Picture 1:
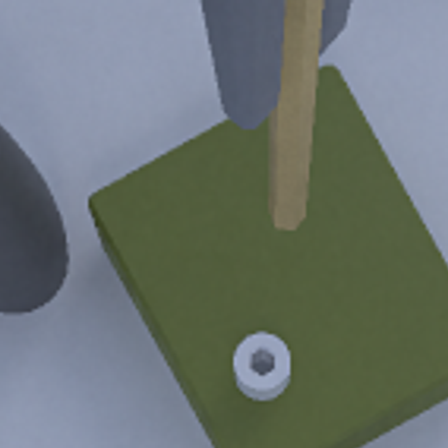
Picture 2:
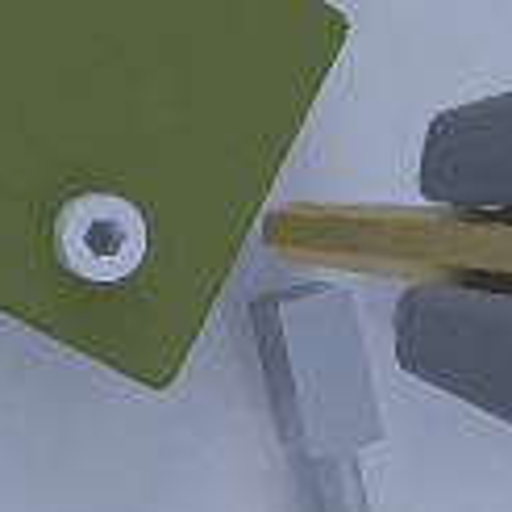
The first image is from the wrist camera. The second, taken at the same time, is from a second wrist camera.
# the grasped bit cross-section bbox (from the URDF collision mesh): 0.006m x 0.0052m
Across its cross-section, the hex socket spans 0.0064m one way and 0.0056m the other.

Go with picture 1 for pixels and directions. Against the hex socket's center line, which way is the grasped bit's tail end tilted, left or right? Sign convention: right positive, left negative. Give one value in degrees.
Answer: 0
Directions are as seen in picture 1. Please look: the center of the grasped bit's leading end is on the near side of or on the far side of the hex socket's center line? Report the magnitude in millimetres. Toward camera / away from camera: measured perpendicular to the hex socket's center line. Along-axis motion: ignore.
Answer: Far side, 1 mm
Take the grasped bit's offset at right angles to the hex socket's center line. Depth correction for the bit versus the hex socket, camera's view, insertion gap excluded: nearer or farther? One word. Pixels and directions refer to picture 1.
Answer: nearer
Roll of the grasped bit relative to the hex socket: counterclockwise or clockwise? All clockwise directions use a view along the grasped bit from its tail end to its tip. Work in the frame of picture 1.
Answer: Counterclockwise
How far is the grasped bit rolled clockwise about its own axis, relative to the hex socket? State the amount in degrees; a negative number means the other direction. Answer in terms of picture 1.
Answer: -20
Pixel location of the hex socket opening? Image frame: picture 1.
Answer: (262, 361)
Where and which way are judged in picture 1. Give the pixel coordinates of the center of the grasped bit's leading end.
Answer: (287, 214)
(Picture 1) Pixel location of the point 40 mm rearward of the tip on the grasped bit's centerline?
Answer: (295, 26)
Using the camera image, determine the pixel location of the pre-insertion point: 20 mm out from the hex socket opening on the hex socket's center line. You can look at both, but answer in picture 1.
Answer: (261, 323)
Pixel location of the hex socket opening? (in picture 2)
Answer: (105, 238)
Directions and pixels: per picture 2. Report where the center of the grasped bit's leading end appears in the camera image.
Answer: (284, 231)
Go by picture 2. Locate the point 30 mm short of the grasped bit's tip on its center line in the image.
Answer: (445, 245)
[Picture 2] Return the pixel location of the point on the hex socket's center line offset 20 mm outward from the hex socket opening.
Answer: (143, 244)
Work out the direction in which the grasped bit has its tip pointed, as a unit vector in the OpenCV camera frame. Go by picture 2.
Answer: [-0.19, -0.04, 0.98]
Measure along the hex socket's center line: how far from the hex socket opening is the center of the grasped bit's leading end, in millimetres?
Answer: 59 mm
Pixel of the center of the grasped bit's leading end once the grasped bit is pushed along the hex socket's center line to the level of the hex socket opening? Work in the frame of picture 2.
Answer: (124, 217)
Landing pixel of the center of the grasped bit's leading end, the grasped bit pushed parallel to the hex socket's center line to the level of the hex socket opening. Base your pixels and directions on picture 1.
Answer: (280, 357)
